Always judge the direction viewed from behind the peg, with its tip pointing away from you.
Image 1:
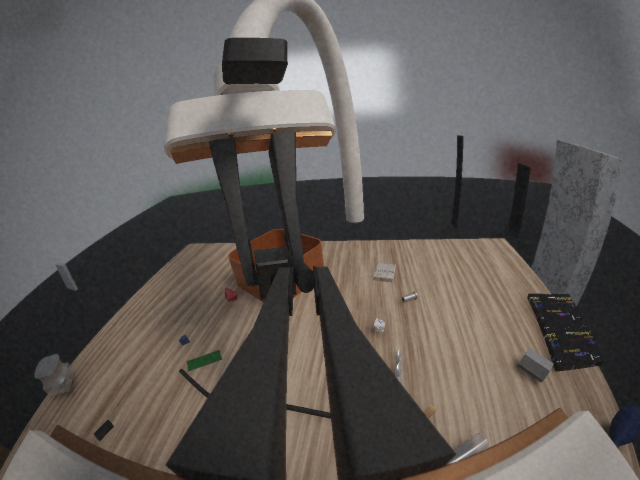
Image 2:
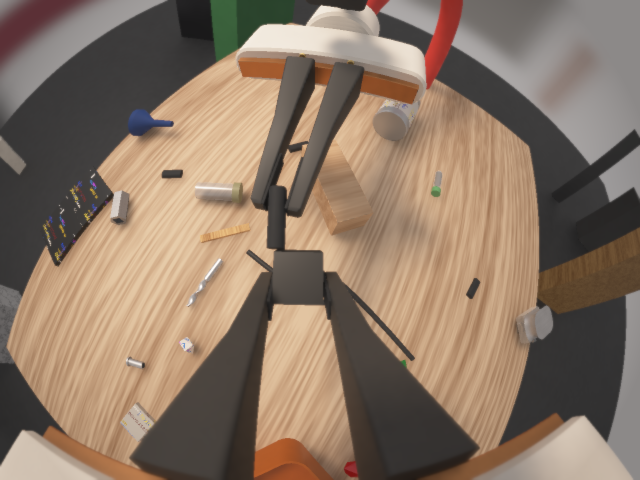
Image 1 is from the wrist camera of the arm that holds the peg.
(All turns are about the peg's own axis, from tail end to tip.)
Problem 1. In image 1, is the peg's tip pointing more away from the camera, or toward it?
away
